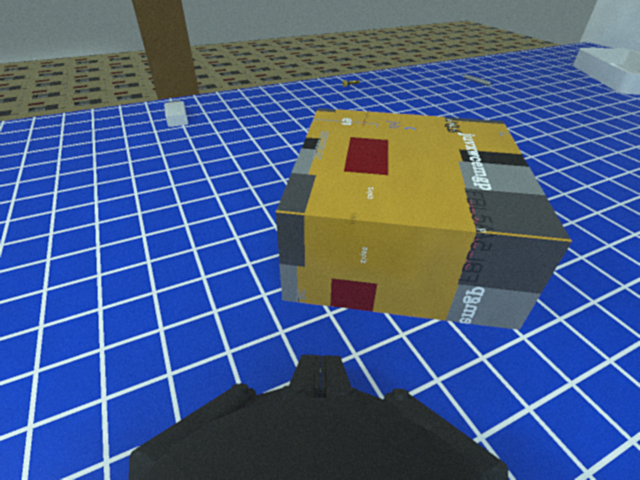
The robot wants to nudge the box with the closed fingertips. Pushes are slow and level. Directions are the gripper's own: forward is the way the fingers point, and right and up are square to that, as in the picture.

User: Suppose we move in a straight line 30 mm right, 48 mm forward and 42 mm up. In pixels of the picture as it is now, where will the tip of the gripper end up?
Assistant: (380, 266)

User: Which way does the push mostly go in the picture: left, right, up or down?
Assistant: up

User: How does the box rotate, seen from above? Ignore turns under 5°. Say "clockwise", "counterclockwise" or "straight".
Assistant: straight
